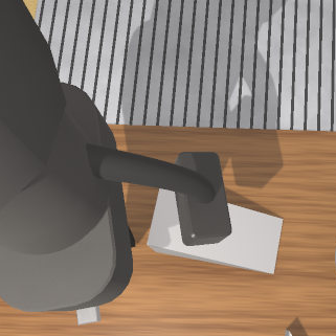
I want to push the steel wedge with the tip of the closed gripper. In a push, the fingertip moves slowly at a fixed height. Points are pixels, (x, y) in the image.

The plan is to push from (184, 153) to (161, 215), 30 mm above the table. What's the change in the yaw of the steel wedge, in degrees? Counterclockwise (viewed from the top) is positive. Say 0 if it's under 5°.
25
